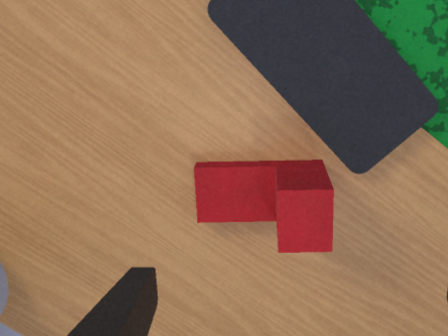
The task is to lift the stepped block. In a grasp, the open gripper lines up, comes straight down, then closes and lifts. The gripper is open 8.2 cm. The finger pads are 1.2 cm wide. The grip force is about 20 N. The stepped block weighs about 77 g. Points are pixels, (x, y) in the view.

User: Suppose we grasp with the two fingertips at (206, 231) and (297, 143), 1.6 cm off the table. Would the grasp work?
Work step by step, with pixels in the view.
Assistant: Way in: clear.
The fingers overlap it by 3.8 cm from their tips.
They meet a corner or a slope.
That's too steep for friction to hold.
Answer: No
